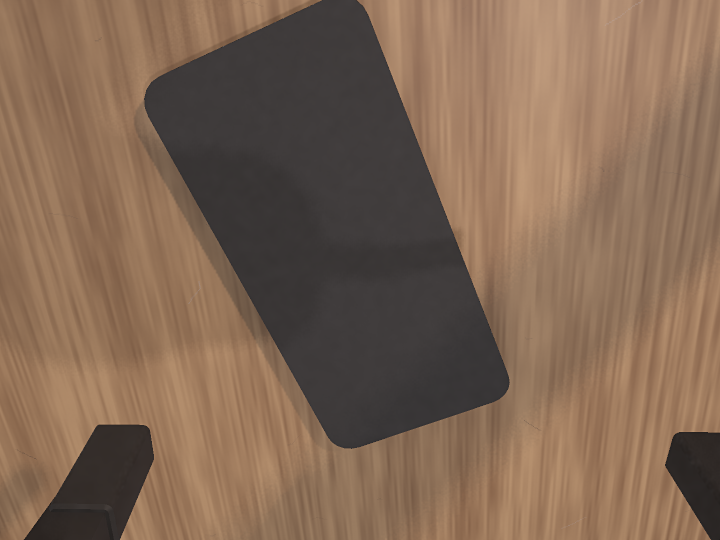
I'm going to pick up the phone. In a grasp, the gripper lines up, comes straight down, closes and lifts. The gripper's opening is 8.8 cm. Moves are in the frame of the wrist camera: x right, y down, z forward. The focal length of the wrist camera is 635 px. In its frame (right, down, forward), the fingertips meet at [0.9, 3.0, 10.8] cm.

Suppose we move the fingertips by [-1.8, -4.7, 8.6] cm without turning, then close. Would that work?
Yes
